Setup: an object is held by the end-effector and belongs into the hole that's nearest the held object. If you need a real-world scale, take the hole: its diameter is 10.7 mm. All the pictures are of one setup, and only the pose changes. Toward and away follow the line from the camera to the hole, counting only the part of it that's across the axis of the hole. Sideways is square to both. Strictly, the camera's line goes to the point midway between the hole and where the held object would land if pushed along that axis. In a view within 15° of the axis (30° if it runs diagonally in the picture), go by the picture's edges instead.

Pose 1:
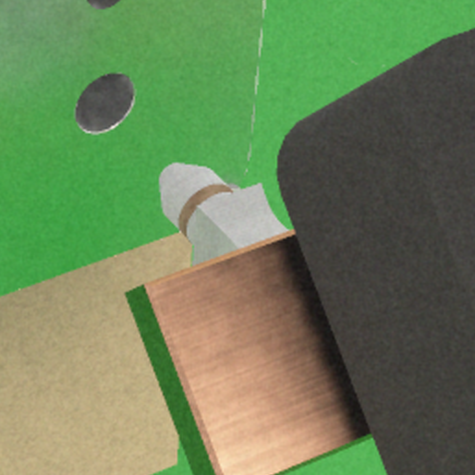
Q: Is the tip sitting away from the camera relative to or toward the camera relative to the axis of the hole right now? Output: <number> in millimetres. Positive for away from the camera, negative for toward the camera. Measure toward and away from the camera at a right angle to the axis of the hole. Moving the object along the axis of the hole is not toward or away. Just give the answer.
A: 1.5
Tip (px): [171, 175]
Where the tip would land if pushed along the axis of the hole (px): [108, 109]

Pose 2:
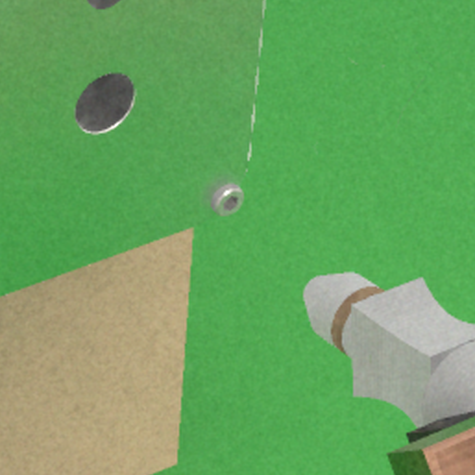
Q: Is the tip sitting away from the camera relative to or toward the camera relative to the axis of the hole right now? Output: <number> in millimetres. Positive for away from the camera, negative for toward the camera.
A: -2.5
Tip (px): [317, 290]
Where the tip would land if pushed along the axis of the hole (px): [110, 82]

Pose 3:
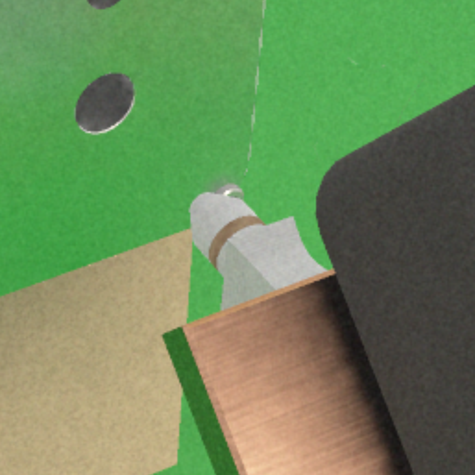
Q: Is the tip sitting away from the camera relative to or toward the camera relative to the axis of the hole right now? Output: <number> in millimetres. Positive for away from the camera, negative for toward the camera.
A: 4.0
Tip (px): [202, 204]
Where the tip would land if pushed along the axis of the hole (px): [117, 116]

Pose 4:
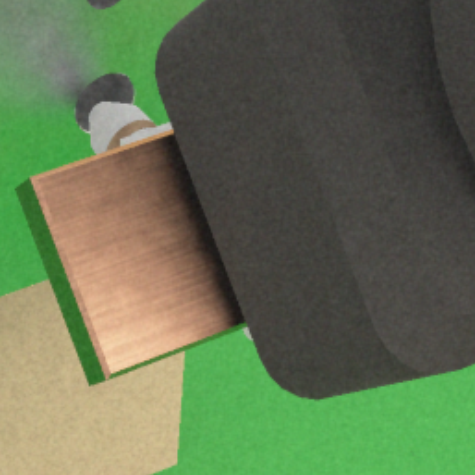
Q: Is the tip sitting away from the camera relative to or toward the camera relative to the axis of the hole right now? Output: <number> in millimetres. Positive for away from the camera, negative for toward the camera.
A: -2.0
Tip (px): [101, 113]
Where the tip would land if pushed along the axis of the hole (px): [92, 104]
